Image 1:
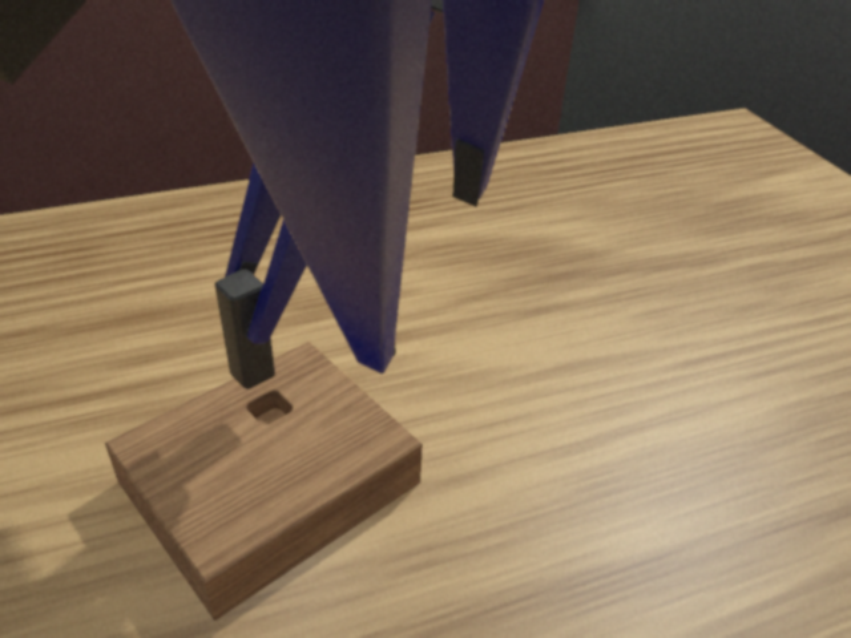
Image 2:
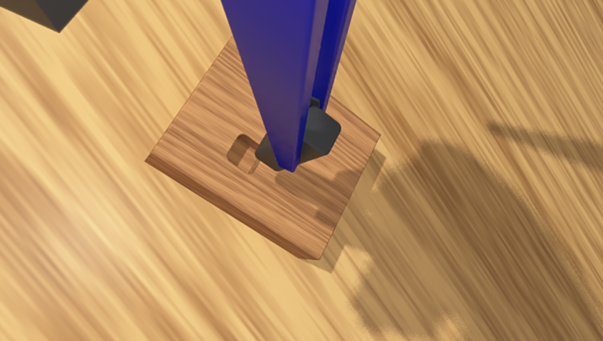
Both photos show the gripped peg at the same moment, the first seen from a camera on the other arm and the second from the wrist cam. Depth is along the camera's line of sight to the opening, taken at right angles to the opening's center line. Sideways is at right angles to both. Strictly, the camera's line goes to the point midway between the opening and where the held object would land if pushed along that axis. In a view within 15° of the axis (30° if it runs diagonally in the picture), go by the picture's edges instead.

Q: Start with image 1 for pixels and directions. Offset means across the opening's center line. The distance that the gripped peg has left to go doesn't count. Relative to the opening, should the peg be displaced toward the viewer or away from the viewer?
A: Away from the viewer
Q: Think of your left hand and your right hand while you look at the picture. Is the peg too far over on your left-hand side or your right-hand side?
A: It's too far over on the left-hand side.
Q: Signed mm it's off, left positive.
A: 4.5 mm
